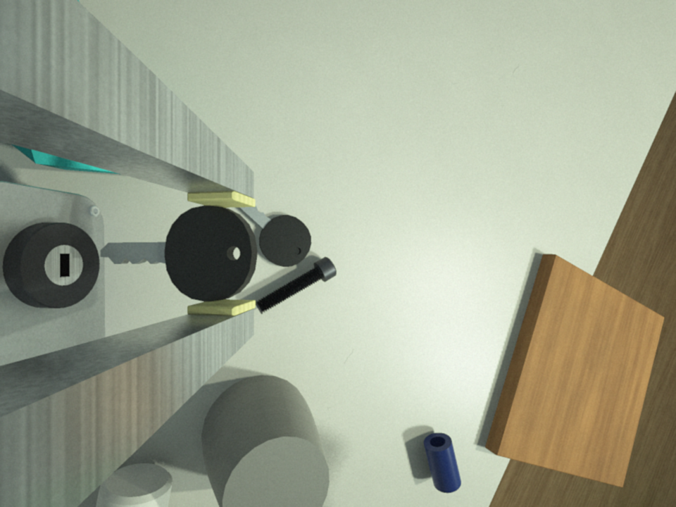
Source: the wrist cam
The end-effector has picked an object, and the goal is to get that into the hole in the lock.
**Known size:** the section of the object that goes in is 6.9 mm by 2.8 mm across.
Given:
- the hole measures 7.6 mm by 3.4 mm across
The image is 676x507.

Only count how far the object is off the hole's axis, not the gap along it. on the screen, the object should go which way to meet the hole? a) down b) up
a
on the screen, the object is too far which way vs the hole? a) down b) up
b
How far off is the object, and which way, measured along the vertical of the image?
4 mm toward the top
